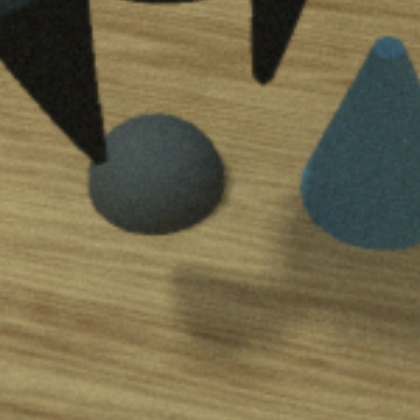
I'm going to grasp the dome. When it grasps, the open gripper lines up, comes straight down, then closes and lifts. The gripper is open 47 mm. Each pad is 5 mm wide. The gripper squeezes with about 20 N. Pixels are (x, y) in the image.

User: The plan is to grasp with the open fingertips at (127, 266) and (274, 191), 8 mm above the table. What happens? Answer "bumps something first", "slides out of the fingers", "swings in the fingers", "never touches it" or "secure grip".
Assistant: never touches it
